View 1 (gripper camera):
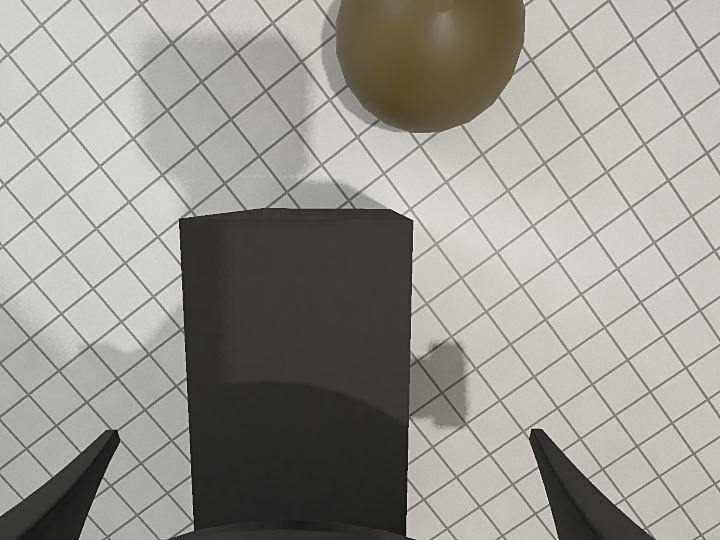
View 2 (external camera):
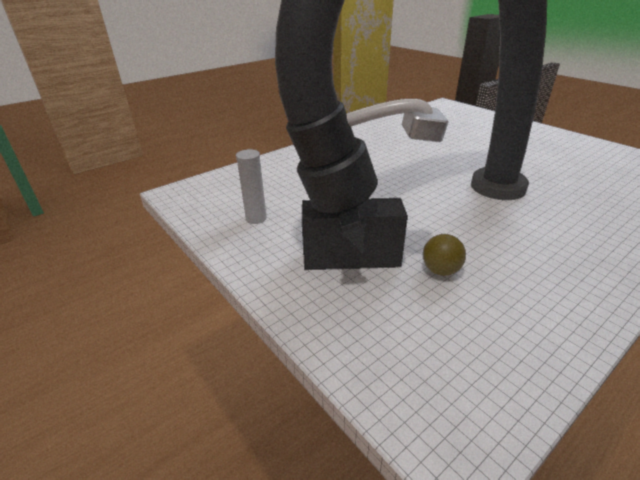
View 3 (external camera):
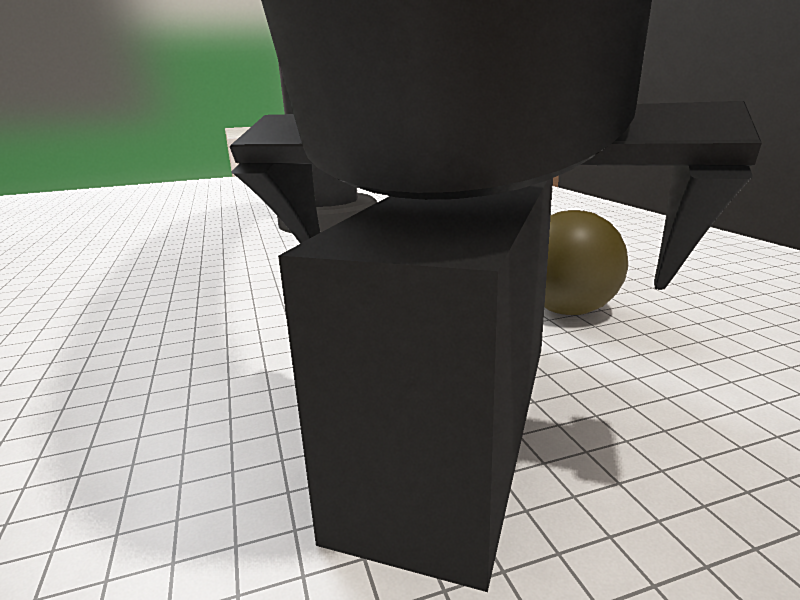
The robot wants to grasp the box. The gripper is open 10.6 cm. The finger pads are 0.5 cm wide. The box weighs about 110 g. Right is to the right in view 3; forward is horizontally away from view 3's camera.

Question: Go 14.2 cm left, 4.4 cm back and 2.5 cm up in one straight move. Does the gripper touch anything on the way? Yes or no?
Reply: Yes
